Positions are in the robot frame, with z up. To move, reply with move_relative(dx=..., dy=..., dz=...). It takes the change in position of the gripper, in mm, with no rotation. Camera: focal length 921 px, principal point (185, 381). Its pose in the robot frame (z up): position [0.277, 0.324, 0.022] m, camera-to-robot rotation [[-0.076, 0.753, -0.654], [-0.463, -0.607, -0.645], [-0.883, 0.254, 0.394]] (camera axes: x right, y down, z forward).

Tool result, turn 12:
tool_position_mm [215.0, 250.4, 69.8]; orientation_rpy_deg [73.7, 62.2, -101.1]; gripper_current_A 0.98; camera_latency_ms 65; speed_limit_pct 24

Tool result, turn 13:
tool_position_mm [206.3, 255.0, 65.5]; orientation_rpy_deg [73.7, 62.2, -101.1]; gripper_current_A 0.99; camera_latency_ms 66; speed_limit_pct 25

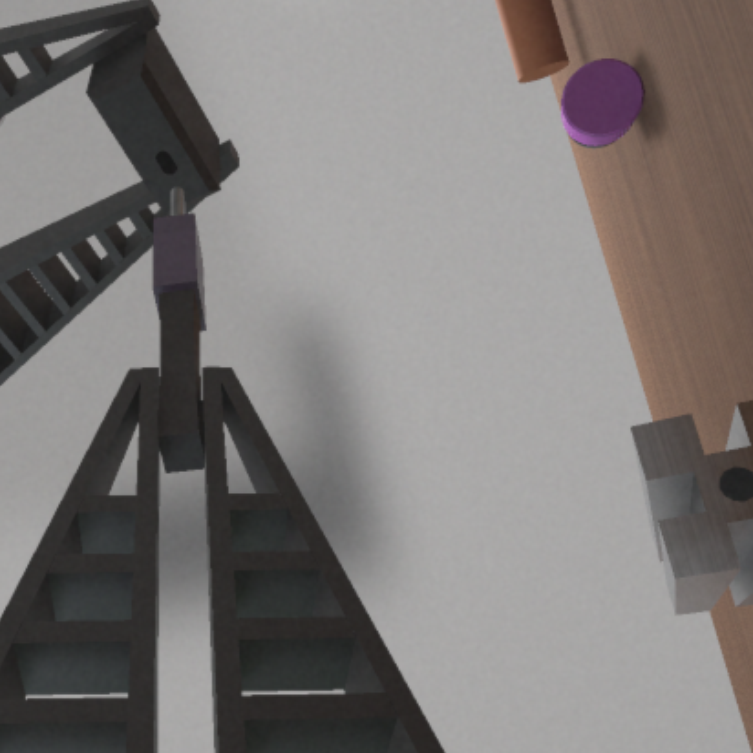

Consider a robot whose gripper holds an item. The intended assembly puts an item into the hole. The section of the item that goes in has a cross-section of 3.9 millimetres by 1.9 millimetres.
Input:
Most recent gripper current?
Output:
0.99 A

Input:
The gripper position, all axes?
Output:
[206.3, 255.0, 65.5]

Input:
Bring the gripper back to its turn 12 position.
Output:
move_relative(dx=8.7, dy=-4.6, dz=4.3)

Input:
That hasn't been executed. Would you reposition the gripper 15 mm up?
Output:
move_relative(dx=0.0, dy=0.0, dz=15.0)

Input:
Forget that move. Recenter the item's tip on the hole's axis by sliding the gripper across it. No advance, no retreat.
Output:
move_relative(dx=0.1, dy=1.2, dz=1.7)
